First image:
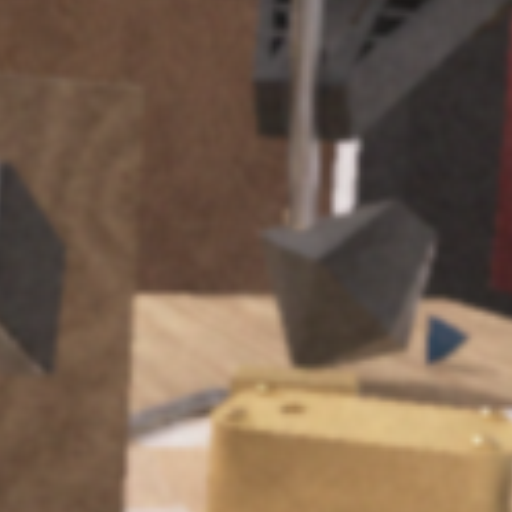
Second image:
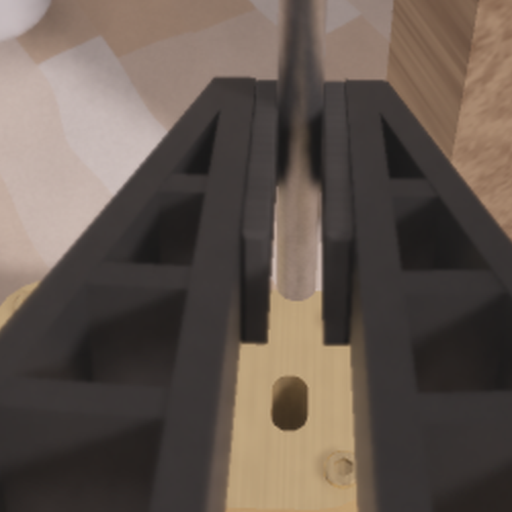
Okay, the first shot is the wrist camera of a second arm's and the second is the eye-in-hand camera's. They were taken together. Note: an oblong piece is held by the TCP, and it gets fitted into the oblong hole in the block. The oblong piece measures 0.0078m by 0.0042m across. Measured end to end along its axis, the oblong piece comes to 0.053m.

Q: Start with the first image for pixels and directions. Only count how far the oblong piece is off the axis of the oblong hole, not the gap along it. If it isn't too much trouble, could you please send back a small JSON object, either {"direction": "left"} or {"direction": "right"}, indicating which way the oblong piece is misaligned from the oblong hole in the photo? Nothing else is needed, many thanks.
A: {"direction": "left"}
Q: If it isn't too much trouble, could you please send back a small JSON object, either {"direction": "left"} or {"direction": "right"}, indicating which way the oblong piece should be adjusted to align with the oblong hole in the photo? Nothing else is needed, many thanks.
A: {"direction": "right"}
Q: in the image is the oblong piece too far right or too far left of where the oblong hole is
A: too far left
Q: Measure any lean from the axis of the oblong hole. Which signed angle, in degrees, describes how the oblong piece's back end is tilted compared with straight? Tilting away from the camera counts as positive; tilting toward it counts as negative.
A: -10°
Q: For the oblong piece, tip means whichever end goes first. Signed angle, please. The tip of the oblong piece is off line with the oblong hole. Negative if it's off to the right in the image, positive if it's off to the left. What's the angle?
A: -2°
